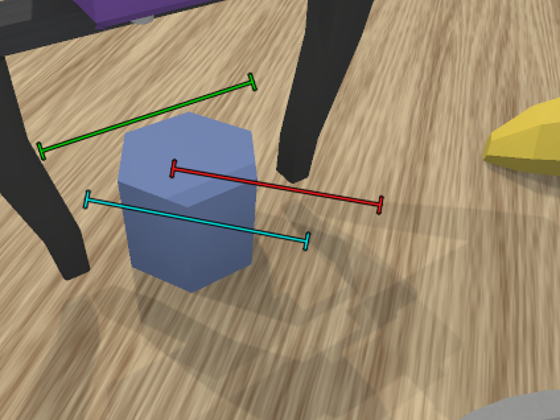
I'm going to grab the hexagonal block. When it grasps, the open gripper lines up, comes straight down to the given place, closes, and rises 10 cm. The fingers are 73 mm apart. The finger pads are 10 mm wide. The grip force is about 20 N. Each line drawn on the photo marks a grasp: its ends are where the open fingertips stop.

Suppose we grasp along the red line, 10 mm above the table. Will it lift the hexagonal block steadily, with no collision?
No.
